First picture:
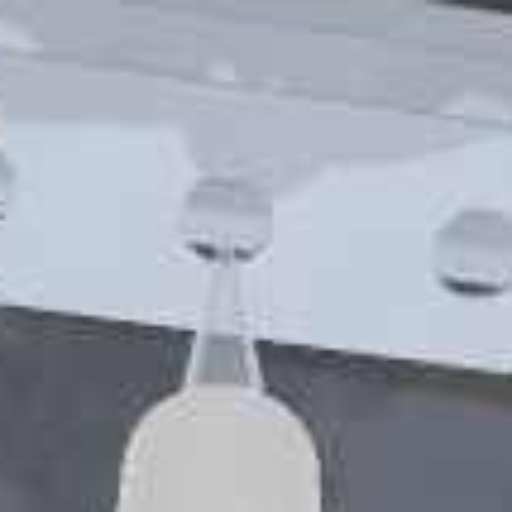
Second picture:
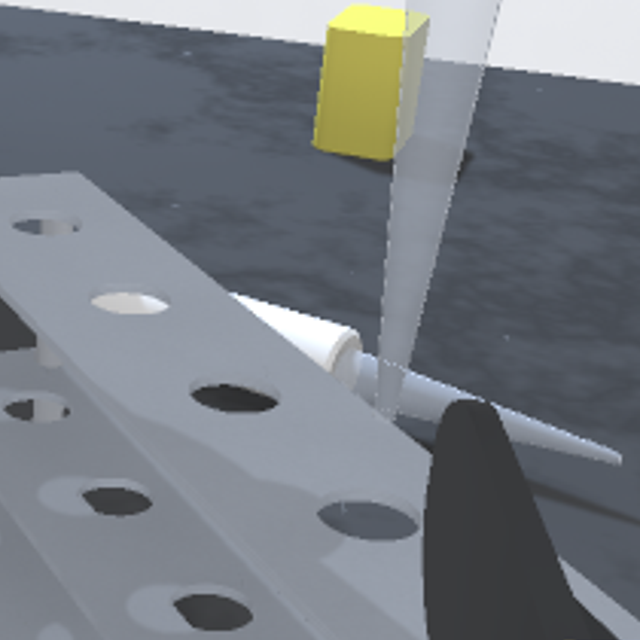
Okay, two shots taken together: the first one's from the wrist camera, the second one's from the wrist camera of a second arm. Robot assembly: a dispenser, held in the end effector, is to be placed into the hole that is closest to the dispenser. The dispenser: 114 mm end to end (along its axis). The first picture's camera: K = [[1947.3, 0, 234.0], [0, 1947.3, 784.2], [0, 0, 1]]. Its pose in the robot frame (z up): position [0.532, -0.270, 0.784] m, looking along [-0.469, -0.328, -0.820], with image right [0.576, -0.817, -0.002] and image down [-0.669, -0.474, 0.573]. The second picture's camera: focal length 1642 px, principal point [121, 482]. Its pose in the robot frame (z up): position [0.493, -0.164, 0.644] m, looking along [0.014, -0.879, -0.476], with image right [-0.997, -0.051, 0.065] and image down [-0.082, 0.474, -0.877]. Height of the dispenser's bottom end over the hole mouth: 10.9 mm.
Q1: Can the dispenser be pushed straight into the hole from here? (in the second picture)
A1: Yes. It's lined up and straight, so slide it straight in.
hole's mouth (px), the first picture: [226, 219]
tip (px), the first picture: [225, 251]
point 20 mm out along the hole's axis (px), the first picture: [225, 281]
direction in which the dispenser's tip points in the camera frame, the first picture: [0.00, -0.58, 0.81]
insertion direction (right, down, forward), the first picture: [0.00, -0.57, 0.82]
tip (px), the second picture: [383, 418]
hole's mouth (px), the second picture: [369, 513]
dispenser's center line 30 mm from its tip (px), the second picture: [433, 121]
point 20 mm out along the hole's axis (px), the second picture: [397, 334]
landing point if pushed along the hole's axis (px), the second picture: [368, 514]
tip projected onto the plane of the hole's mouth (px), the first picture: [226, 218]

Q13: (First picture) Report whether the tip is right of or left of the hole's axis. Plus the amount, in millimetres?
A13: 0.0 mm
